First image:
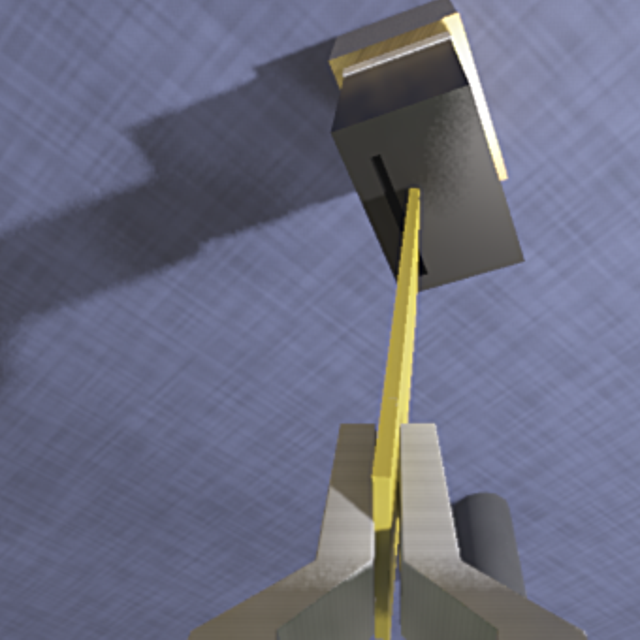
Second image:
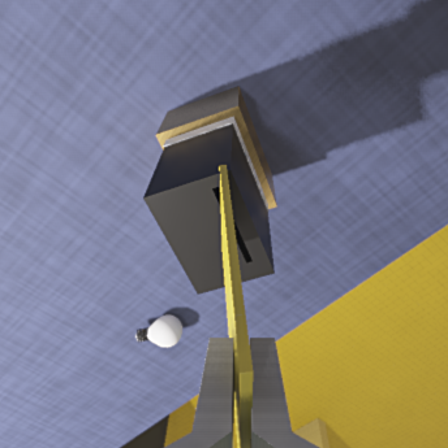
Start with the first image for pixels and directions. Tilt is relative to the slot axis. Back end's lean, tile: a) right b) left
b
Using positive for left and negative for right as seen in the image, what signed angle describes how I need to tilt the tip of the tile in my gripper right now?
5°
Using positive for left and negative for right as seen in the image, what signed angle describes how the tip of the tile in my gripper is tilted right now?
-5°
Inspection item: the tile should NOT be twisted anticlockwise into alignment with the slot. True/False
False
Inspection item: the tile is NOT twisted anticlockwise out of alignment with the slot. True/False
True
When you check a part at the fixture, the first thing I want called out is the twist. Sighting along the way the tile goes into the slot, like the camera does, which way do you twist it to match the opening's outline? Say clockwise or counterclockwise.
counterclockwise
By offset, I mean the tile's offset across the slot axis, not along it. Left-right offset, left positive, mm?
-3 mm
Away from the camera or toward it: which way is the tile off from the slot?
away
